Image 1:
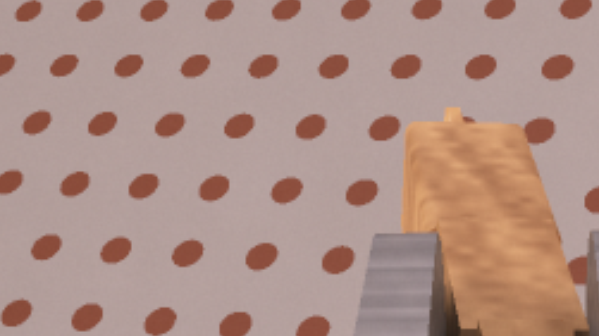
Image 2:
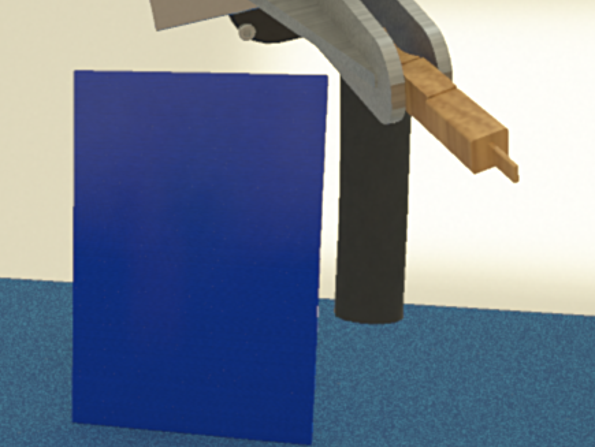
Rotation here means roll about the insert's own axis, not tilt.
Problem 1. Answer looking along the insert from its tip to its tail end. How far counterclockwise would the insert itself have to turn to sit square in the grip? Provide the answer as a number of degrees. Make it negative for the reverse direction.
-5
